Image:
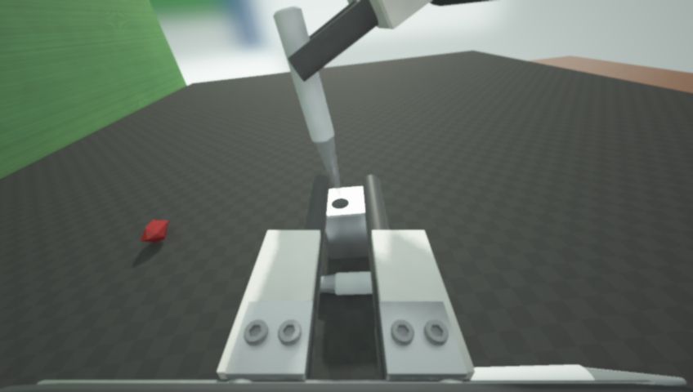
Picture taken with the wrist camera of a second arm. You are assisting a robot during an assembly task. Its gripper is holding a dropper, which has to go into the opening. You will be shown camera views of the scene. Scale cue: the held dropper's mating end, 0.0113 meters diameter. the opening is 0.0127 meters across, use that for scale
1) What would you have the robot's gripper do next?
Swing the dropper's tail end 7° right and 5° toward the camera, pivoting on its leading end. Move the dropper 3 mm away from the camera. Then push it straight in.
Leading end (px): (339, 194)
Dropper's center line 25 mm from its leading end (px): (329, 159)
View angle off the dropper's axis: 59°
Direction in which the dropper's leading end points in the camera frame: [0.22, 0.83, 0.51]
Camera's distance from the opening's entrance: 16.2 cm
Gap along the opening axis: 9 mm
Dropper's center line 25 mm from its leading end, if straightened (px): (335, 160)
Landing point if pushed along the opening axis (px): (341, 205)
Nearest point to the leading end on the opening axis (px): (338, 192)
